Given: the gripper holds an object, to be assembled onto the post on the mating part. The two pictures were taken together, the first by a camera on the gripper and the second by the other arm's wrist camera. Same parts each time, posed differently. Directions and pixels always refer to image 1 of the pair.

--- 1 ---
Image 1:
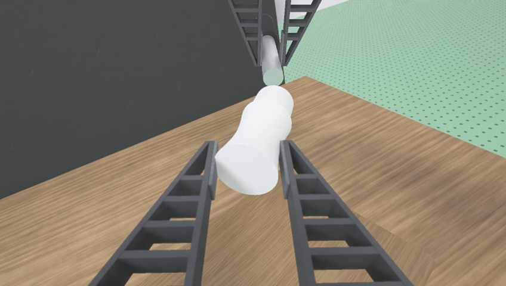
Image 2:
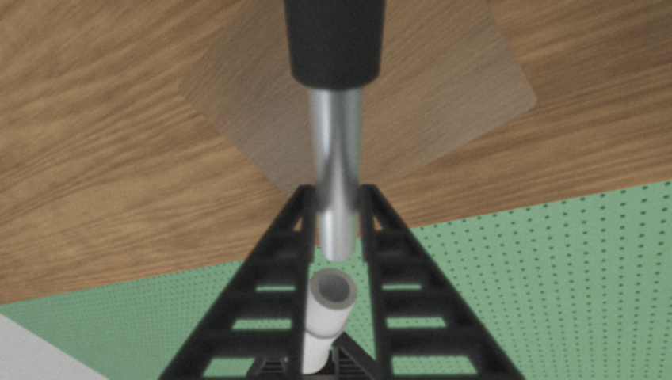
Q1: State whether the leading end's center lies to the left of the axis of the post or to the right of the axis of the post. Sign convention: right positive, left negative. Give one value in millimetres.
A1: -2
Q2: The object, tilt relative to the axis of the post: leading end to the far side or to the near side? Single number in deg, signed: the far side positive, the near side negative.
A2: 8
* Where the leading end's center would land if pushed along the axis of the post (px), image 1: x=270, y=78

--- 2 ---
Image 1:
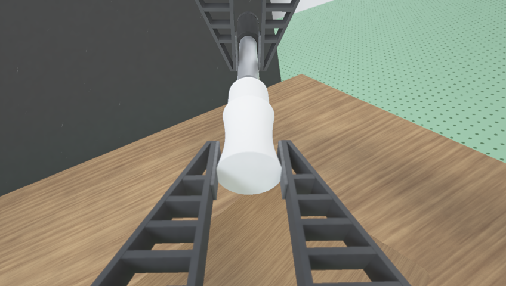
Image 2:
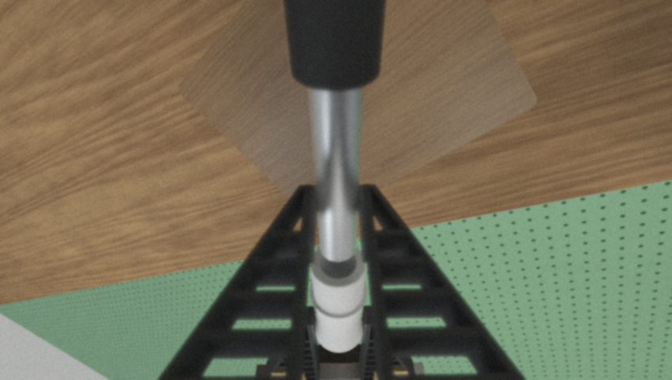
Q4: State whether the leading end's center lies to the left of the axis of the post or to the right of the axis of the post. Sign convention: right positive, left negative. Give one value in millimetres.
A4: 0
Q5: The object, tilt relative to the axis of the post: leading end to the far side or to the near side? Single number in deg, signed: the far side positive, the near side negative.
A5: 0
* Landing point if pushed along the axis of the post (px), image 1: x=248, y=85

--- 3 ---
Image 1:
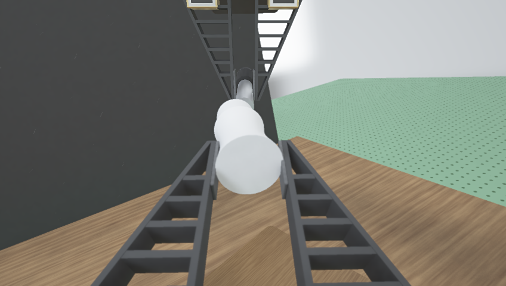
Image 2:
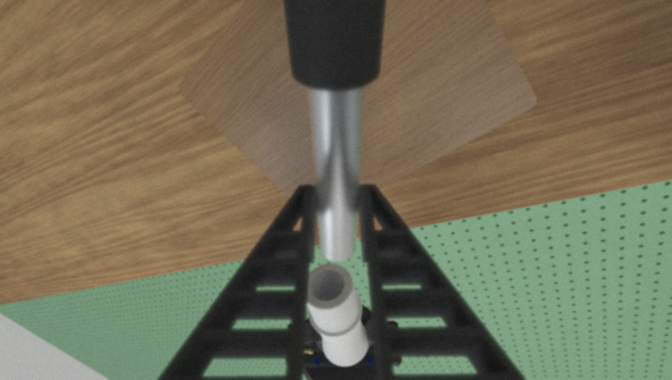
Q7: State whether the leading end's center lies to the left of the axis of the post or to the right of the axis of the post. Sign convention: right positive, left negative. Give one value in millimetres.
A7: -4
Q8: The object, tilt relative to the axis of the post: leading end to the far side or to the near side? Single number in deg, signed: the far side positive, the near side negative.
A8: 1
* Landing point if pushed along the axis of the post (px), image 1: x=237, y=105

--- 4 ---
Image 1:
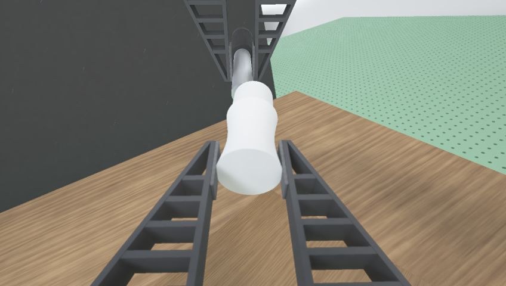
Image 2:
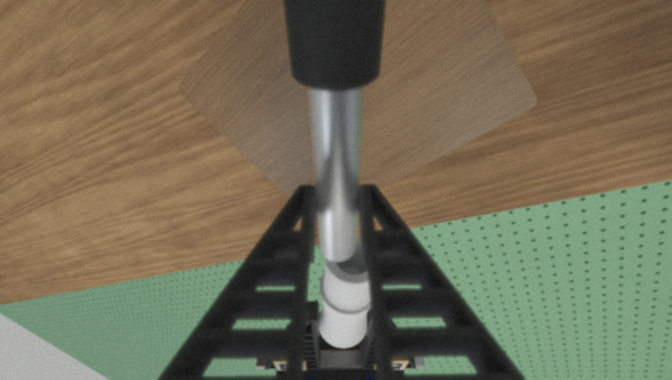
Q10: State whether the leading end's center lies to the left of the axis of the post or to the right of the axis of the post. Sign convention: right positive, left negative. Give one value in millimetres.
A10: 5
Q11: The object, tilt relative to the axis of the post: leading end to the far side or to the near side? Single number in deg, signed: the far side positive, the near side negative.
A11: -1
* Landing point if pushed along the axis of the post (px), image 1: x=252, y=93

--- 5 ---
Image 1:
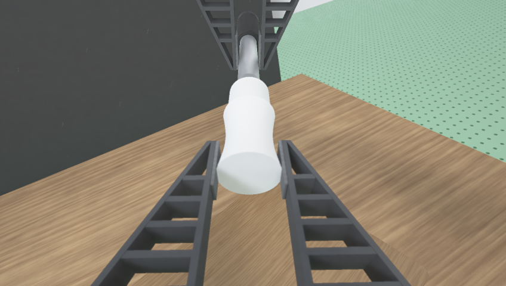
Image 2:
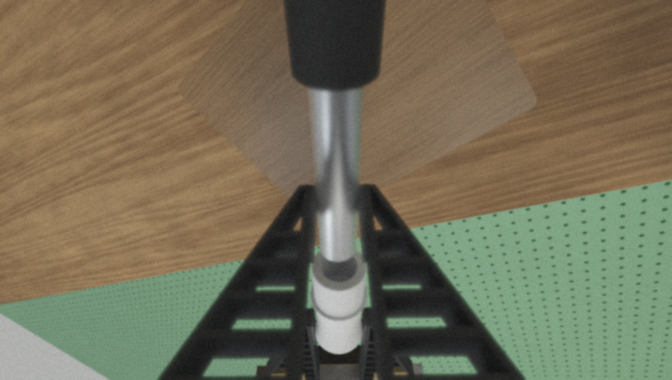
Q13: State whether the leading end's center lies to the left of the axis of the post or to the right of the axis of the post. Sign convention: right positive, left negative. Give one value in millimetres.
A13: 0
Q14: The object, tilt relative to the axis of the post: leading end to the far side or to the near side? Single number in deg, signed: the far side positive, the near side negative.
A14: 0
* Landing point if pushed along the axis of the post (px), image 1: x=249, y=83

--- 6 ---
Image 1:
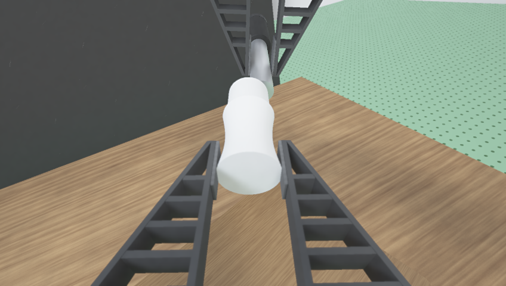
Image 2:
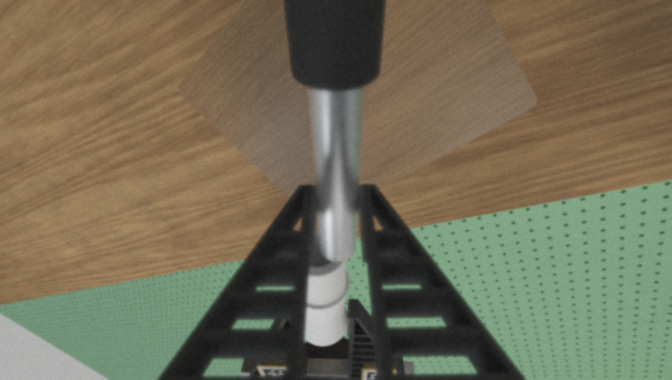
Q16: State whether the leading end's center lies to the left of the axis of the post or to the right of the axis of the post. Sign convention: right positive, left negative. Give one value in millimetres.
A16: -7
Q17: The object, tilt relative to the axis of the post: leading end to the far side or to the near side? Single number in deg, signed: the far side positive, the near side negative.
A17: 0
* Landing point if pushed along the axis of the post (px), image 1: x=248, y=91
